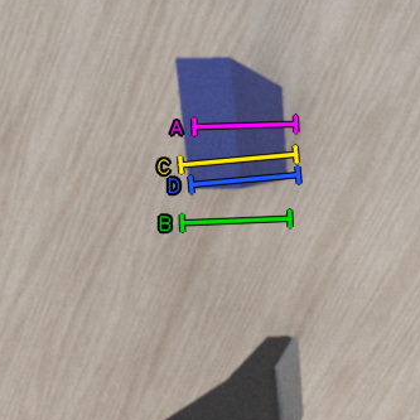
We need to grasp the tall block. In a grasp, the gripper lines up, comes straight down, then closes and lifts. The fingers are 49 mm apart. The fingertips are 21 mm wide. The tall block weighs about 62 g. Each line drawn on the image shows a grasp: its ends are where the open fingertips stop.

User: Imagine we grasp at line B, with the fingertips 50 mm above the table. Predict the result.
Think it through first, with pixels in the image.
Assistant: Open fingertips: (182, 222) and (289, 218)
Way in: clear.
Between the pads: nothing. They close 5 mm to the side of it.
Answer: The fingers miss it, and close on air.
